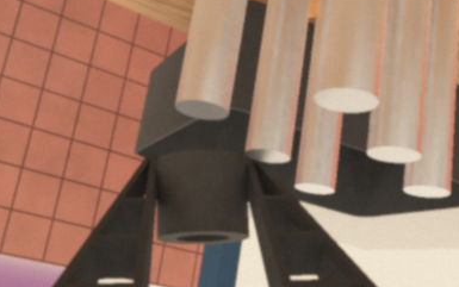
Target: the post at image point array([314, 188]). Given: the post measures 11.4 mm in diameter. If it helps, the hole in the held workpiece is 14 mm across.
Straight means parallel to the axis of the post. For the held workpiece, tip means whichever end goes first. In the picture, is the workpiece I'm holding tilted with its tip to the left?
Yes
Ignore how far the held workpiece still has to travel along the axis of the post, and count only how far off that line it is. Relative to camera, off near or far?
Near
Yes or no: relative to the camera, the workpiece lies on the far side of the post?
No
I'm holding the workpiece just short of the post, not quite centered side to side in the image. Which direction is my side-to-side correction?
Rightward.
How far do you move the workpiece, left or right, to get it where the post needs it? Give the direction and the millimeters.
32 mm right
